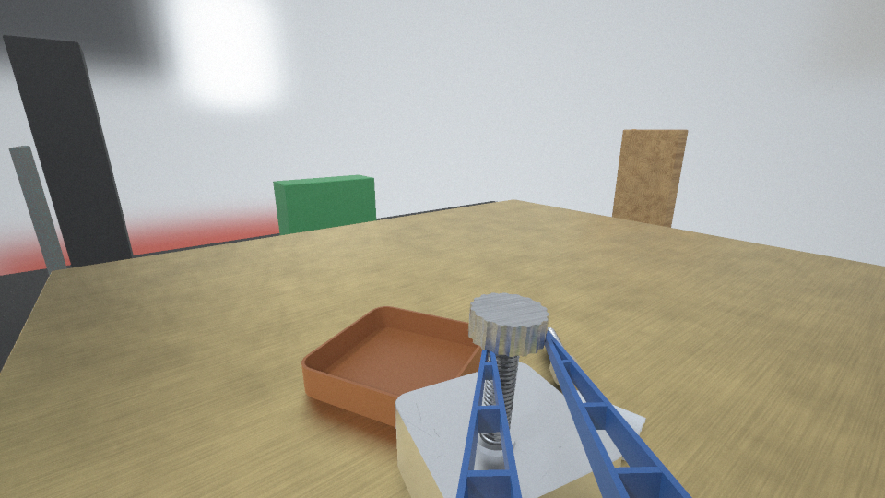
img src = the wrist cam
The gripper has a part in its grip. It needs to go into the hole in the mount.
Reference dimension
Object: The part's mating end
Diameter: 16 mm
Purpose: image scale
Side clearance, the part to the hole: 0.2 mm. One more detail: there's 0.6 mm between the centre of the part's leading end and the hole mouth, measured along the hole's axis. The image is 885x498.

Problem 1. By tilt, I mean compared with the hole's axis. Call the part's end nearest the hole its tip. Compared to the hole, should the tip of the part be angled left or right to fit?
Right.
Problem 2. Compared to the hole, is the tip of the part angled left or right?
Left.
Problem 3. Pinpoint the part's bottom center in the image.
(494, 433)
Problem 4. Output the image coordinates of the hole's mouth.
(494, 434)
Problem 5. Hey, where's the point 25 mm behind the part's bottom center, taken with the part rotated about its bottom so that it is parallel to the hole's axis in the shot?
(496, 394)
